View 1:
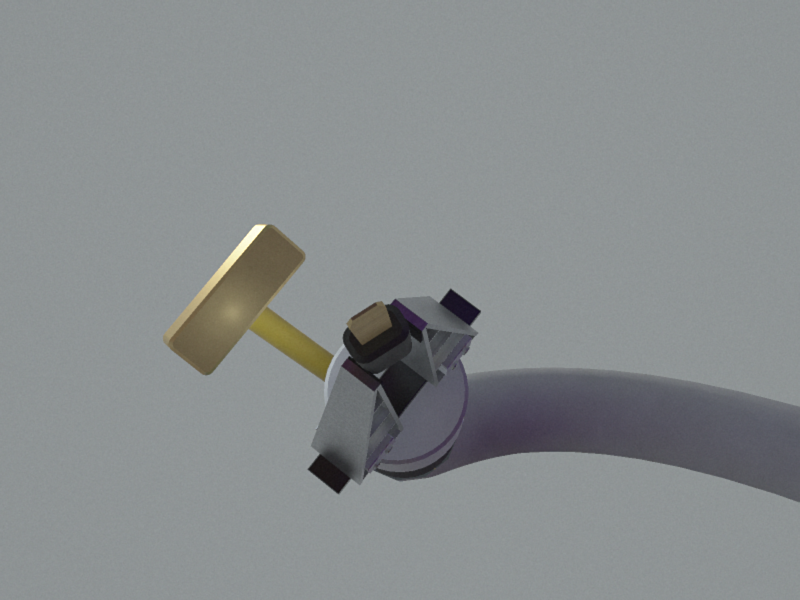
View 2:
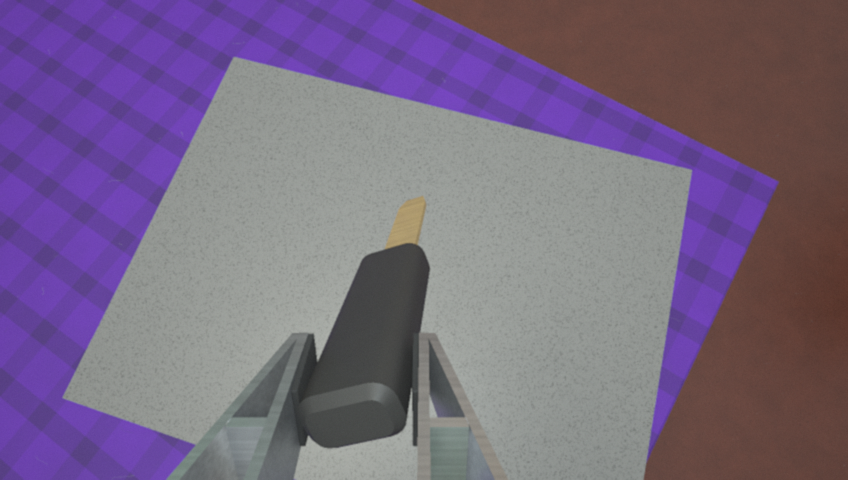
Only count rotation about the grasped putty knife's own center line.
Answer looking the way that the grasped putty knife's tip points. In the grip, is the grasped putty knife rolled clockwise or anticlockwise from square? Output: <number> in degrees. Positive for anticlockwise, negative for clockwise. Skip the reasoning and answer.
20

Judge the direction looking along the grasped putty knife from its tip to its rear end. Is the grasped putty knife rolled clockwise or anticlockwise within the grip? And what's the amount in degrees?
Clockwise, 20 degrees

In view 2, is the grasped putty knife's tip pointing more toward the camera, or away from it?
Away
